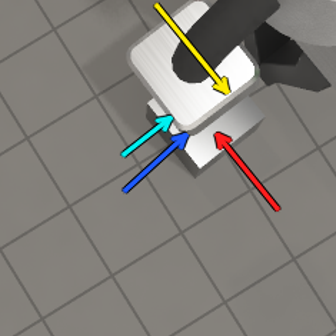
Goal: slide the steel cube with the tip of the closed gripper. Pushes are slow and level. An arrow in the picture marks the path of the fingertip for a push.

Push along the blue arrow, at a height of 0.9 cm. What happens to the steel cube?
It slides along with almost no turn.
